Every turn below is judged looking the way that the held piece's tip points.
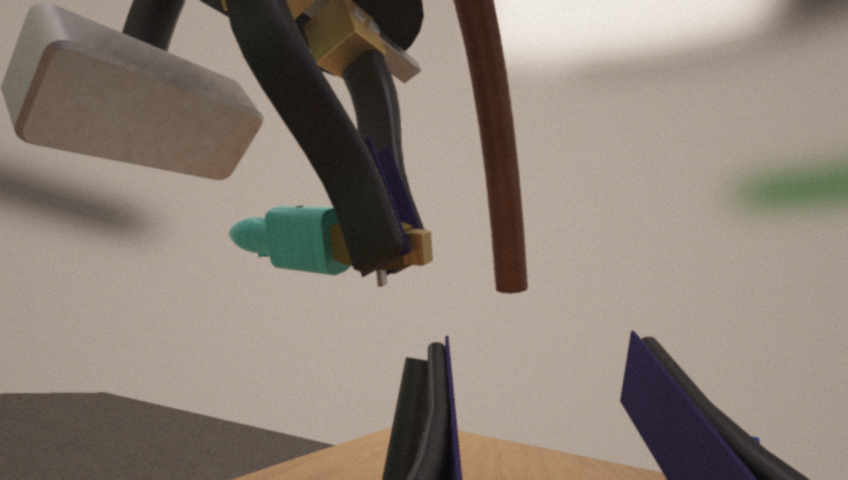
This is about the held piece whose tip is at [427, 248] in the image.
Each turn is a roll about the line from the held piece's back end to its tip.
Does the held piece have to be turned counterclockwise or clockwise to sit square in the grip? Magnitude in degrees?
counterclockwise, 17 degrees
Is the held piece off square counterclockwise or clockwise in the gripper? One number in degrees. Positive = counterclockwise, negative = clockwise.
-17
